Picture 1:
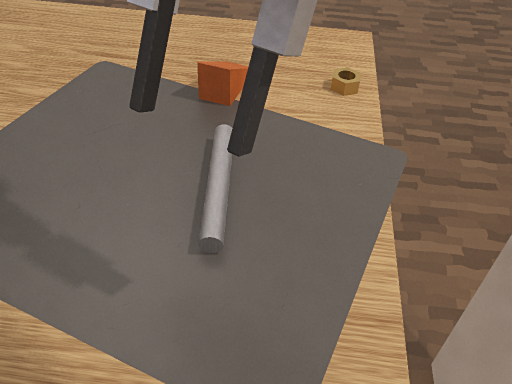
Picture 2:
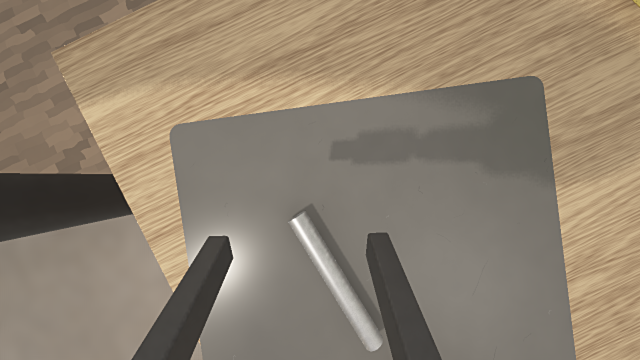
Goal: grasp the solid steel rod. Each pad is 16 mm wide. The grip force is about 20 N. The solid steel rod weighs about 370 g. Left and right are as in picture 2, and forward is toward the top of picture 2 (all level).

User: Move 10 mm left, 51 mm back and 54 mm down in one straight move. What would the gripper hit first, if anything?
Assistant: Nothing

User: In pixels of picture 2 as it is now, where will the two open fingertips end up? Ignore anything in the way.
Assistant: [245, 293] and [337, 291]

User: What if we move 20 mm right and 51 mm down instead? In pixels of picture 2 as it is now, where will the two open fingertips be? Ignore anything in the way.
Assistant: [285, 225] and [379, 223]

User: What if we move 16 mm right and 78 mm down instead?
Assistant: [285, 218] and [366, 217]

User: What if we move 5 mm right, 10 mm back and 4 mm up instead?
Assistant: [239, 269] and [377, 266]

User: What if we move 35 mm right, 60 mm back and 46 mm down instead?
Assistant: [306, 311] and [402, 309]

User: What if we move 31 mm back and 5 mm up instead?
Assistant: [228, 312] and [368, 308]

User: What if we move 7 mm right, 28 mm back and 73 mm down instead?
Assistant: [272, 254] and [355, 252]

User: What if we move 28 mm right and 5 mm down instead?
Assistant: [288, 243] and [415, 240]

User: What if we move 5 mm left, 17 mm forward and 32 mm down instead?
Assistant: [242, 205] and [347, 203]
